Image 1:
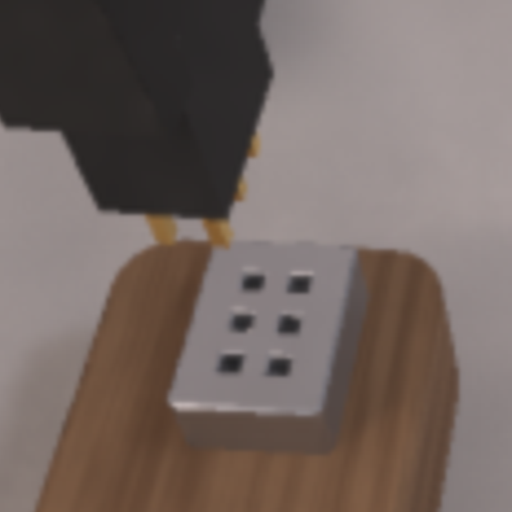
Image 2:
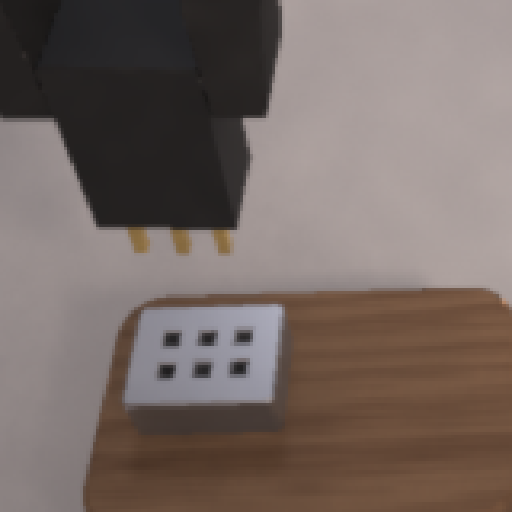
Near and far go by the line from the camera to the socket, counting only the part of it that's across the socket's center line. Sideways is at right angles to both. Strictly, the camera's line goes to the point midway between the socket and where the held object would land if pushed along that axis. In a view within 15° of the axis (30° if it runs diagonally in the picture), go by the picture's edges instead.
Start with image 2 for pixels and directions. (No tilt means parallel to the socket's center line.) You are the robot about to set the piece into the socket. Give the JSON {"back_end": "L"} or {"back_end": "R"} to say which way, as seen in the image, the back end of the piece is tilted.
{"back_end": "R"}
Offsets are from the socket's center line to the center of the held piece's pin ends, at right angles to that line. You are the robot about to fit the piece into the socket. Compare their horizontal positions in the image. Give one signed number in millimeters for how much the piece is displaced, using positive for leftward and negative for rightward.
-4 mm
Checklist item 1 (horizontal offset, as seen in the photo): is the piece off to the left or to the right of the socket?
Right
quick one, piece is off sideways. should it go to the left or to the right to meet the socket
to the left
